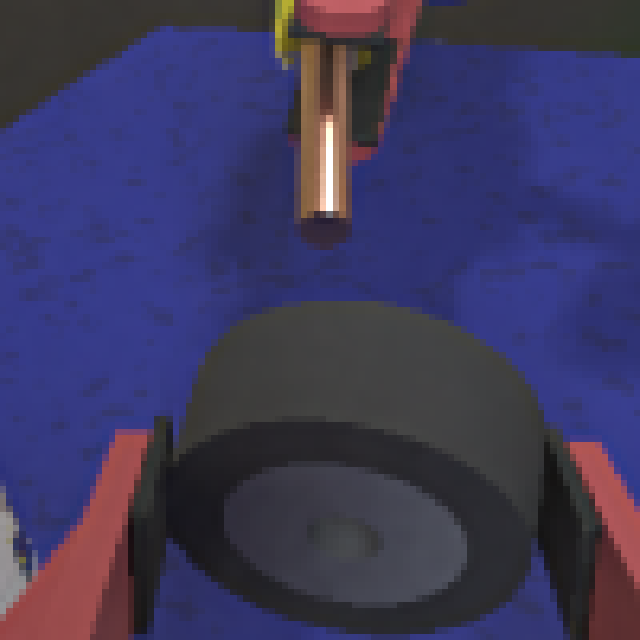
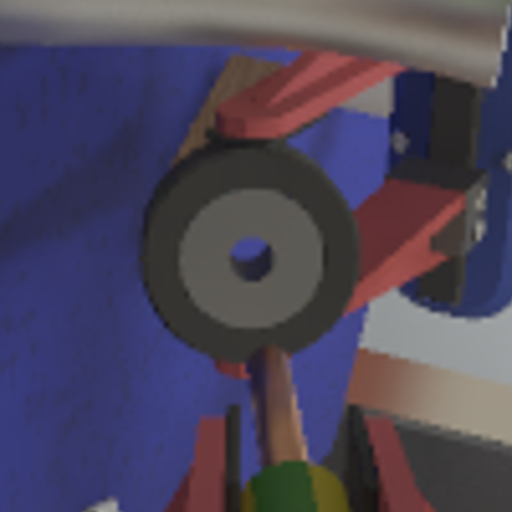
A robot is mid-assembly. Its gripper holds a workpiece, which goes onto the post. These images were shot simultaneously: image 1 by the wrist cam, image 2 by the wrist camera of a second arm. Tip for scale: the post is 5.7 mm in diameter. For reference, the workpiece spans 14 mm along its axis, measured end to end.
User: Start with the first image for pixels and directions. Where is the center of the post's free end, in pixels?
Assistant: (324, 230)
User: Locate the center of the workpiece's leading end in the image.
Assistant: (369, 415)
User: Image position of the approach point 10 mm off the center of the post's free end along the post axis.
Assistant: (323, 300)
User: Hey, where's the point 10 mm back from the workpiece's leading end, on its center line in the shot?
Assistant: (352, 500)
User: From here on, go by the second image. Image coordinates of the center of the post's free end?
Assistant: (267, 364)
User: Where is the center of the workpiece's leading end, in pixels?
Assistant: (251, 260)
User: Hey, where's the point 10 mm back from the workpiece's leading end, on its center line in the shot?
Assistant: (247, 244)
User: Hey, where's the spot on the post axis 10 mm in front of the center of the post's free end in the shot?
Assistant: (261, 330)
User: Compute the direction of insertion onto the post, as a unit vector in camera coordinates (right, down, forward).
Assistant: [0.04, 0.40, -0.91]
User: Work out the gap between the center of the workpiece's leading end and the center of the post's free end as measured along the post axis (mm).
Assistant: 24.3 mm
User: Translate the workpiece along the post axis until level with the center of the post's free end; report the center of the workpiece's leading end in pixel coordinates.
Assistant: (265, 334)
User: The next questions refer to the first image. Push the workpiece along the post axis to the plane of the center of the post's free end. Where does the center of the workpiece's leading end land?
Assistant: (366, 234)
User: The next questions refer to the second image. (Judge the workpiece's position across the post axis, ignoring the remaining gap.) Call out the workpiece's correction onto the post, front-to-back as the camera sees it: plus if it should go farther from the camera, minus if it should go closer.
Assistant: +4.6 mm
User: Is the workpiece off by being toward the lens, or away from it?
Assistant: Toward the lens, 4.6 mm.
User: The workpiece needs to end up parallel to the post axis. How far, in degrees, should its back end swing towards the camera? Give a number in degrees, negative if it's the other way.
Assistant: 10
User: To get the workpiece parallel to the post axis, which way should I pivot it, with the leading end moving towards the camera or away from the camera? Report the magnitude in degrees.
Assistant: Away, 10 degrees
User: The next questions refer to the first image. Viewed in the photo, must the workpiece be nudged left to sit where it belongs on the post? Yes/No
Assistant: Yes
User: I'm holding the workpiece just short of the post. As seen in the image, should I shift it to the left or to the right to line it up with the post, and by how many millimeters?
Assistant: To the left, 4.5 mm
